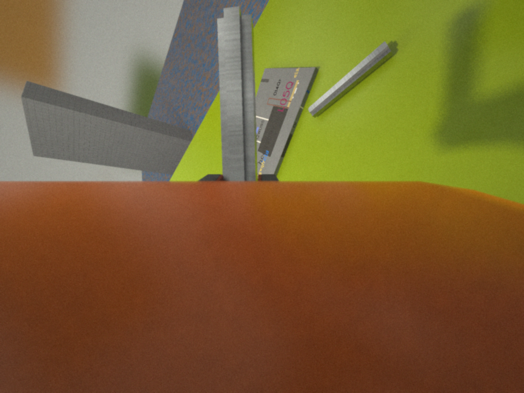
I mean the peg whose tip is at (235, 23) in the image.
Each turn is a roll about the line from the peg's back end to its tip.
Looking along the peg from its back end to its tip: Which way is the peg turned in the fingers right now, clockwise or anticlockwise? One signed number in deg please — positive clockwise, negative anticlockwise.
-6

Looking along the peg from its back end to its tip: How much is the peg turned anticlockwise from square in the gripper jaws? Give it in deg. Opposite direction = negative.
6

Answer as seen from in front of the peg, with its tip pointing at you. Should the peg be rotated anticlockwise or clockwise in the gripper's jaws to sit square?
Anticlockwise
